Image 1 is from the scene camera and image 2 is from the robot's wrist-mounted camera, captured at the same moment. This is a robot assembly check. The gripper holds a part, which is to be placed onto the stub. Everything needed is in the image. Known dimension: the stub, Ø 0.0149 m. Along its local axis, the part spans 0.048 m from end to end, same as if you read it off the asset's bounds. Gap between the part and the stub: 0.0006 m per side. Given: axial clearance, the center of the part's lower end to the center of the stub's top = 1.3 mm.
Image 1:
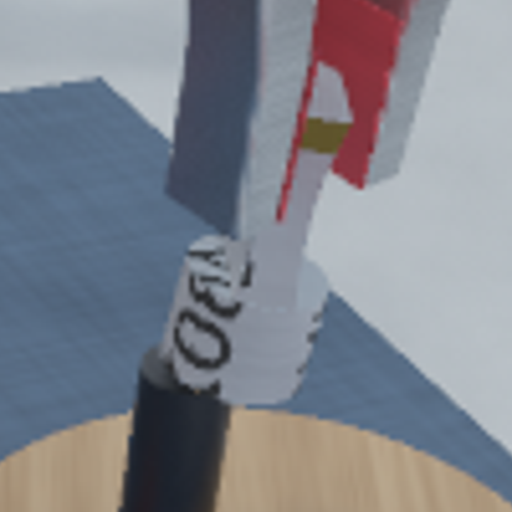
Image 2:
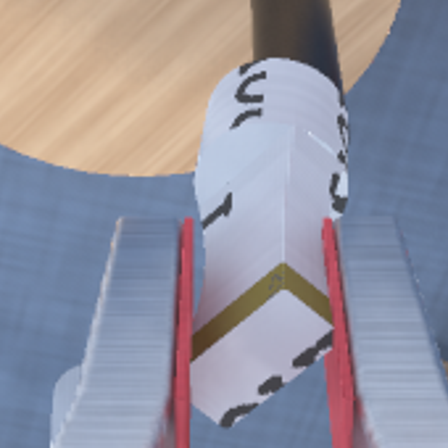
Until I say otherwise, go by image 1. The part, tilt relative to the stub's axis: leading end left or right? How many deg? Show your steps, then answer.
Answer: Leading end at (231, 365)
20 mm back along its center line: (263, 252)
If it were straight, that would be at (249, 252)
The difference has a component of 14.1 px right
At about 6.79 px/mm, that's 14.1 / 6.79 = 2.1 mm
Its tail end leans asin(2.1 / 20) = 6° that way, so its leading end points left
Answer: 6 degrees left
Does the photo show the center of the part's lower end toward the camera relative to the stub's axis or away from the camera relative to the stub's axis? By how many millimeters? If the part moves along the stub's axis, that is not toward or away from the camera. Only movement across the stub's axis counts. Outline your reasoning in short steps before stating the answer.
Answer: Image 1: leading end at (231, 365), stub at (189, 367)
Image 2: leading end at (277, 118), stub at (302, 137)
Let g be the gap along the axis, d the offset away from image 1's camera, and s the offset to the right in image 1
s ≈ 6.2 mm
In image 1 it looks 1.2 mm out along the axis: 0.84 g + 0.54 d = 1.2
In image 2 it looks -3.6 mm across the axis (right is positive): -0.83 d - 0.56 s = -3.6
Solving: g = 1.3 mm, d = 0.2 mm
Answer: 0.2 mm away
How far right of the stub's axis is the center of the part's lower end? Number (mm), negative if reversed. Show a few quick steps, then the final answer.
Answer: Leading end at (231, 365), stub at (189, 367)
Gap along the axis ≈ 1.3 mm
Pushed straight on, it lands at (230, 373)
Its miss has a component of 41.0 px right
Scale that way ≈ 6.65 px/mm
Offset = 41.0 / 6.65 = 6.2 mm
Answer: 6.2
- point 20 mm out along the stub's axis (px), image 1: (207, 254)
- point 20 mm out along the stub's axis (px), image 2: (310, 229)
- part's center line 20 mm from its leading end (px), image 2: (269, 203)
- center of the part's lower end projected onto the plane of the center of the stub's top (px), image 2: (277, 113)
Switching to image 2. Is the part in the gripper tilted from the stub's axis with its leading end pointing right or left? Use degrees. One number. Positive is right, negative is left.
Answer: 5
